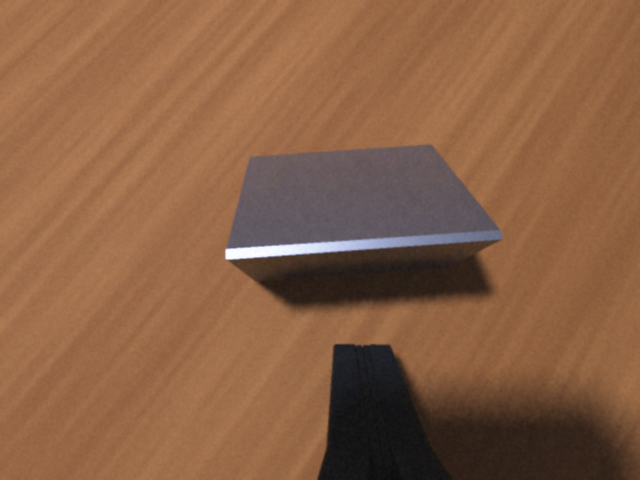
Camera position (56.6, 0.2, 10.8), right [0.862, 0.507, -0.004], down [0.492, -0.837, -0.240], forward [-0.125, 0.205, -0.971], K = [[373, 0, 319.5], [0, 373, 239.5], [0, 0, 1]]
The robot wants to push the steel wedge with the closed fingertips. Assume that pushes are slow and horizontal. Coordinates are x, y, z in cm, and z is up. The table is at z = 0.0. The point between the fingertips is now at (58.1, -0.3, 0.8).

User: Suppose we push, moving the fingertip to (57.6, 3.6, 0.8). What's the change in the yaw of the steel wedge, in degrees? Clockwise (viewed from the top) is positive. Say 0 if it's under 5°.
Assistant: -28

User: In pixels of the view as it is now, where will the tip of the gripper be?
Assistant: (414, 239)

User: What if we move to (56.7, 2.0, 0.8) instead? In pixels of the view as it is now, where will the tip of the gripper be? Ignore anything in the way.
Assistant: (358, 273)
